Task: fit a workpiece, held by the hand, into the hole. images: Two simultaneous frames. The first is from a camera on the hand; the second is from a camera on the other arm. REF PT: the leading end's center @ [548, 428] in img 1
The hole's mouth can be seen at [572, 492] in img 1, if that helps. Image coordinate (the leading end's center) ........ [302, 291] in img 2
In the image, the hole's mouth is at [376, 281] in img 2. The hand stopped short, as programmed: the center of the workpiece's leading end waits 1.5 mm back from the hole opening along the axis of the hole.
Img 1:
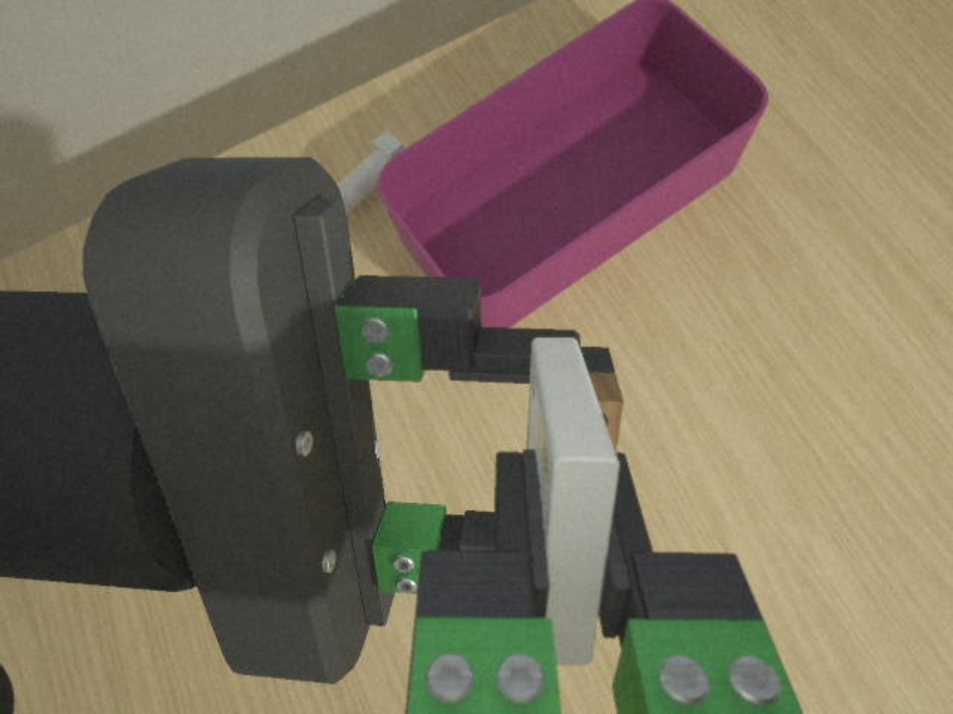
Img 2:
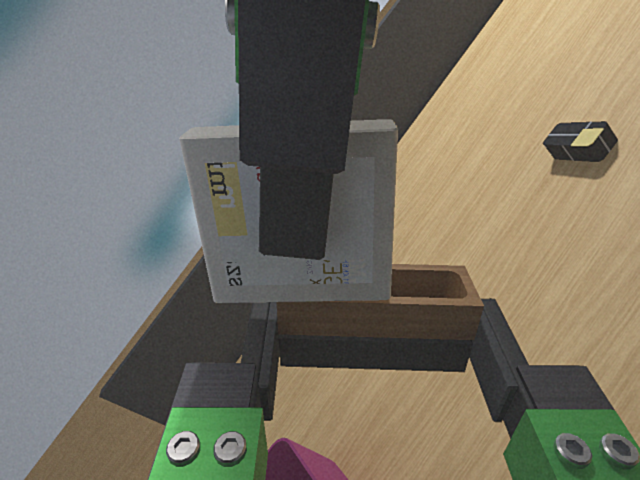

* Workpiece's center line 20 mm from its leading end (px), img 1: [560, 492]
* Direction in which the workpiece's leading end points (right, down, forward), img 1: [0.01, -0.45, 0.89]
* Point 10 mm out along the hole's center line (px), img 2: [380, 248]
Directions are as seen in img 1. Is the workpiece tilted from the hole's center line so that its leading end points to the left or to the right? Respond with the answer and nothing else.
Left
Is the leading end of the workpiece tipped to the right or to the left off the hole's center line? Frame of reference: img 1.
Left
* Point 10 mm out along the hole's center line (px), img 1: [576, 526]
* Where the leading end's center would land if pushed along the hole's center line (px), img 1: [548, 424]
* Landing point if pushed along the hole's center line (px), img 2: [302, 296]
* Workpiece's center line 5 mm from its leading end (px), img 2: [300, 273]
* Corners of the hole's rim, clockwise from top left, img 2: [292, 266], [457, 270], [470, 298], [287, 293]
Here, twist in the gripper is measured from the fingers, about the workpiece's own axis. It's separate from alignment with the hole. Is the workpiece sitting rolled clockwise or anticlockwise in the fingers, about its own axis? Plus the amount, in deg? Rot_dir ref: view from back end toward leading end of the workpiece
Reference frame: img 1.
0°
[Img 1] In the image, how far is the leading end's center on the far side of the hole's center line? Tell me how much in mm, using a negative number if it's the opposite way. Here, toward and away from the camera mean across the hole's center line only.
-19.0
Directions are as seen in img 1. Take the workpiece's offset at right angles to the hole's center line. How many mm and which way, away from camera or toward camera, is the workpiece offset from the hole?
19.0 mm toward the camera.
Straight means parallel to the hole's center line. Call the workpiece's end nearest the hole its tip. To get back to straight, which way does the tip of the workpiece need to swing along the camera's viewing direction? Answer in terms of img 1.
Toward the camera
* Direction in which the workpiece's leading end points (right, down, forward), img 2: [0.05, 0.88, 0.48]
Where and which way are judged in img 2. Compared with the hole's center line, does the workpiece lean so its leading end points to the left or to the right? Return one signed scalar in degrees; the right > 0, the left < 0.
3
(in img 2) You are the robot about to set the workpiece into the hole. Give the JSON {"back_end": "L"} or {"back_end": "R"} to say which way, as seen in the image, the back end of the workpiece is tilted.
{"back_end": "L"}
